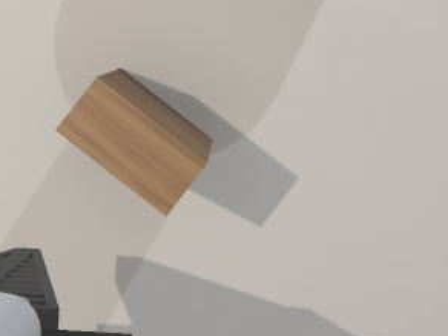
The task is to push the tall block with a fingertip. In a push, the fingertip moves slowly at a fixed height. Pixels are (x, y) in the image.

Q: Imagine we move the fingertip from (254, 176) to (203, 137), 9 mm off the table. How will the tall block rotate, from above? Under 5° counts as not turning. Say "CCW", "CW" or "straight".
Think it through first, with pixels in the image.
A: In the image, it goes mostly left.
The center of mass is at (141, 135). Projected to the push's height, it's at (147, 128).
The push's line passes above the center of mass.
Pushing left, above the center of mass, turns it counterclockwise.
Answer: CCW
